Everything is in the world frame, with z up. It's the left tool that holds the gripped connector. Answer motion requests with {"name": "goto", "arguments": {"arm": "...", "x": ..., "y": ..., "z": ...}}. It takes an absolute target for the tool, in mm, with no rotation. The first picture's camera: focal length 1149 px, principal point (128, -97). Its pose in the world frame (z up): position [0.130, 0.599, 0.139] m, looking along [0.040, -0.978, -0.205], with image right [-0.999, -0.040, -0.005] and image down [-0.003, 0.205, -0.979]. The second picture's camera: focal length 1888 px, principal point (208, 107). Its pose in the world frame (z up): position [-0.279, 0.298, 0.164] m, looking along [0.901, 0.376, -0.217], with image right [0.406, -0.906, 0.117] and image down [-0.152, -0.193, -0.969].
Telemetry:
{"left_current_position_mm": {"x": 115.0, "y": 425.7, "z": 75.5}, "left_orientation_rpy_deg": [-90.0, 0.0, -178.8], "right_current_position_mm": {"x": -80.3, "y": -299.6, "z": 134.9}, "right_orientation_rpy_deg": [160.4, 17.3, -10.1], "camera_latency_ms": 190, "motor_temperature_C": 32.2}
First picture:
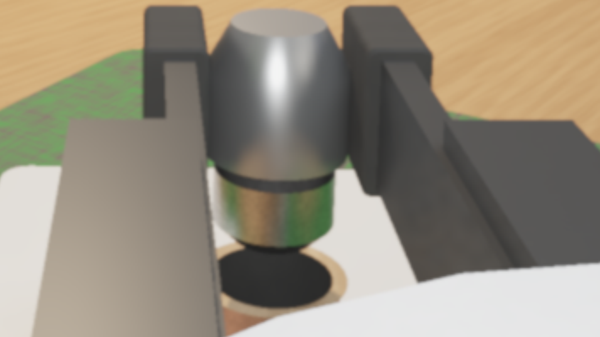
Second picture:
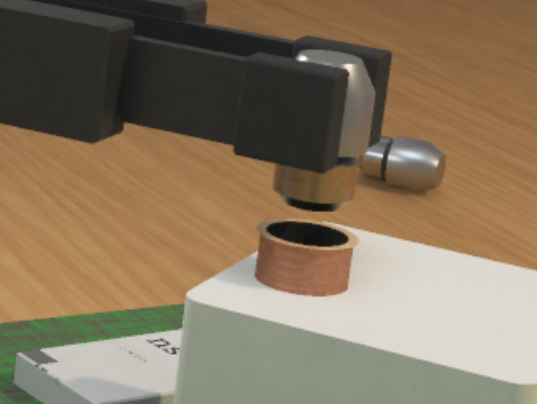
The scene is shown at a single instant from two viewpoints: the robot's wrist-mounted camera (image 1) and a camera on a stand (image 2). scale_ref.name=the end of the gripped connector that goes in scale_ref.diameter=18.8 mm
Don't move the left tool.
{"name": "goto", "arguments": {"arm": "left", "x": 115.0, "y": 425.7, "z": 75.5}}
